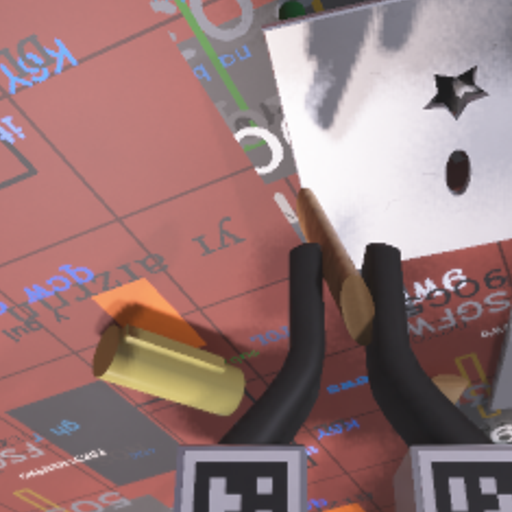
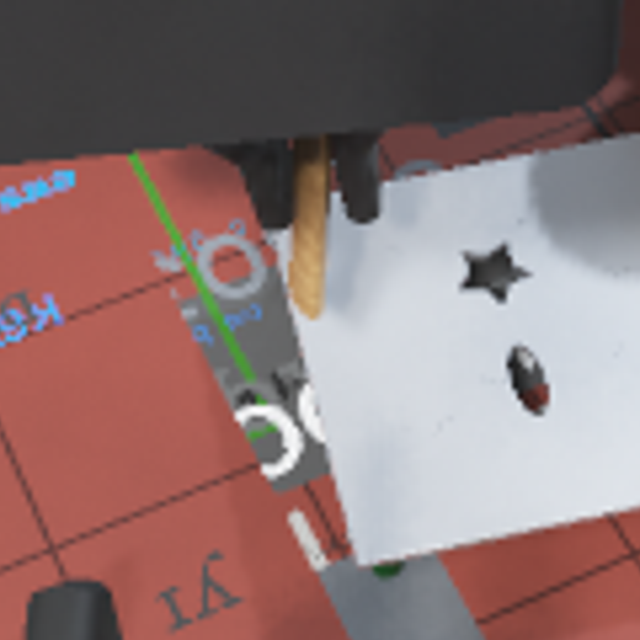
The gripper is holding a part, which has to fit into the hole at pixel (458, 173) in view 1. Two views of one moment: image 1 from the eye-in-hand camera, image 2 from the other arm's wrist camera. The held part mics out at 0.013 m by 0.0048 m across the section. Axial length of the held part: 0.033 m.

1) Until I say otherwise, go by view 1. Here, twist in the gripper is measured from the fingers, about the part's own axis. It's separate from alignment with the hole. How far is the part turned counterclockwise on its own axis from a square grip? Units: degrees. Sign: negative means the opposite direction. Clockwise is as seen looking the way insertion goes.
+14
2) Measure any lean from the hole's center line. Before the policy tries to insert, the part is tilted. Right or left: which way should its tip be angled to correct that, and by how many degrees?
Right, 11 degrees
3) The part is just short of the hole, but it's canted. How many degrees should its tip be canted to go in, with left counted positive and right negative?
-11°
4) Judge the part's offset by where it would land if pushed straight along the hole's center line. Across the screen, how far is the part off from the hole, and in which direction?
30.2 mm to the left
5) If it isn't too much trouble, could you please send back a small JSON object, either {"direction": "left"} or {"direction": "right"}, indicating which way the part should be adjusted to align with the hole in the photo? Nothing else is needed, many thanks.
{"direction": "right"}
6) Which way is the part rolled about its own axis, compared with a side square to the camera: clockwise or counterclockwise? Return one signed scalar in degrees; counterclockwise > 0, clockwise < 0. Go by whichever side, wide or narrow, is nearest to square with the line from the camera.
-12
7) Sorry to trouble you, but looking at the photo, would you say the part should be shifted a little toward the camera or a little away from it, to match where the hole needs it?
away
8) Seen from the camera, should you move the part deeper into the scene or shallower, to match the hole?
Deeper
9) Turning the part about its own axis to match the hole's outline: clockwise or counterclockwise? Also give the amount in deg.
Counterclockwise, 1°
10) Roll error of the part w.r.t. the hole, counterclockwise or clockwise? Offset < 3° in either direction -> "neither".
neither
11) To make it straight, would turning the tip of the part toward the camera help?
Yes
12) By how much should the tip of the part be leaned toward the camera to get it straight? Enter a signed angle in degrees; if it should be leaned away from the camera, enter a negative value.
18°
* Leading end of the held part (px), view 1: (310, 217)
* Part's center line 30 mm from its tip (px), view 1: (353, 301)
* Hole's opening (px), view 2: (528, 379)
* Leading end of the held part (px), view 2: (306, 294)
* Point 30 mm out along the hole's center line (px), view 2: (541, 259)
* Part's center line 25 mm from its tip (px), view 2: (312, 142)
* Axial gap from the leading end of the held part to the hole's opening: 0.0158 m
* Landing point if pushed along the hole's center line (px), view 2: (312, 355)
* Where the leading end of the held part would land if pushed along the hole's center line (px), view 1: (301, 161)
